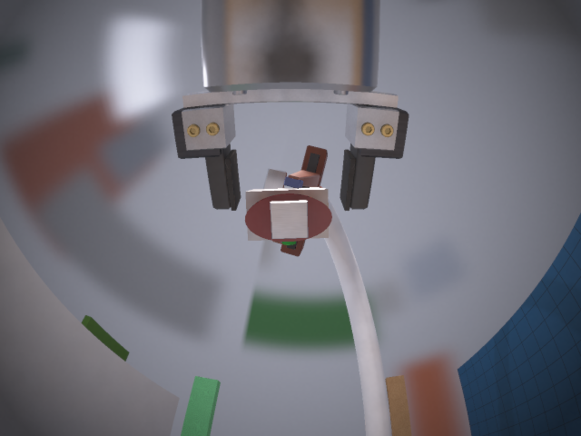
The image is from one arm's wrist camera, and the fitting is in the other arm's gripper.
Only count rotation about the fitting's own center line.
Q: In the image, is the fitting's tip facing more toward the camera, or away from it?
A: toward
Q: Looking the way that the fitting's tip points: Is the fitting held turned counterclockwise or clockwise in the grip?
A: clockwise
